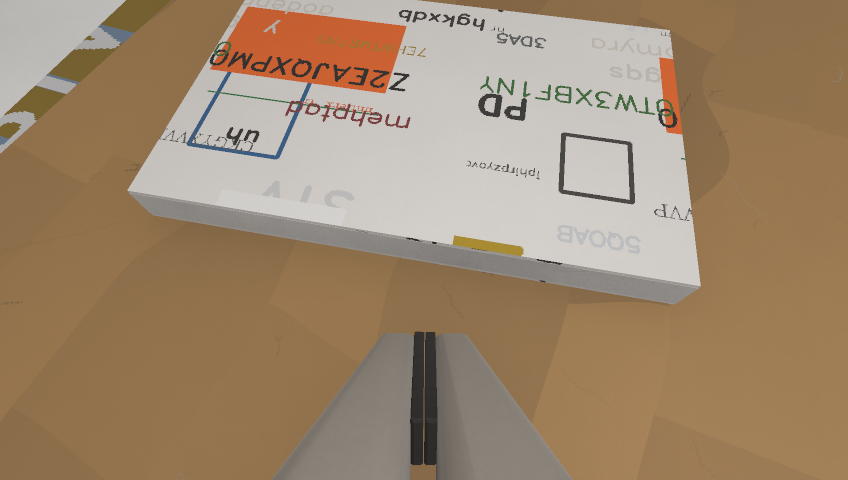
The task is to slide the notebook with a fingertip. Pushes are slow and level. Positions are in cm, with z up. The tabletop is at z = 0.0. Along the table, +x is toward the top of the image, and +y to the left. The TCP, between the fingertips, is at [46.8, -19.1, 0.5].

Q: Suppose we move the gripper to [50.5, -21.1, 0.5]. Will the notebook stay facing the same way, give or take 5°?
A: No

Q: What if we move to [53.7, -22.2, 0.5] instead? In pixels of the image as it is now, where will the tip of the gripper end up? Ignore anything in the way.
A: [535, 105]

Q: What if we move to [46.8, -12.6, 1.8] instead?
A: [62, 332]

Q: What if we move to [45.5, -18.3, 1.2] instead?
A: [379, 410]
